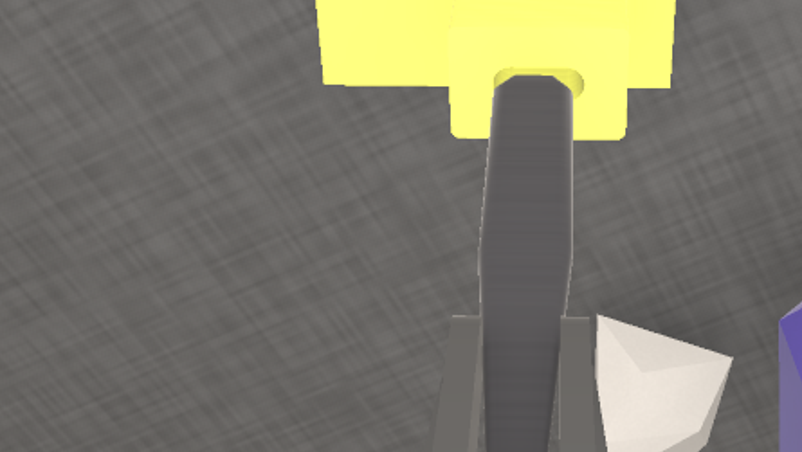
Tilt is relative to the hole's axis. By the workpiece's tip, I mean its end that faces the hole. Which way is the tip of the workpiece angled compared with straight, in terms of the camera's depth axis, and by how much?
Toward the camera, 6.0°
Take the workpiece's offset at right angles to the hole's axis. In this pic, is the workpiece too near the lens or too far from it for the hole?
Too near
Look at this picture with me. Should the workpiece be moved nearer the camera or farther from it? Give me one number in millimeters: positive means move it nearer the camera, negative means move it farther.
-1.3 mm
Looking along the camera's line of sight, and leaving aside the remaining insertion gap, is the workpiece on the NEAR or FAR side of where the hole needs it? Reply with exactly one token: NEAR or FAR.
NEAR
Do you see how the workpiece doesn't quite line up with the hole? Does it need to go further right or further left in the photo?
It needs to go further right.
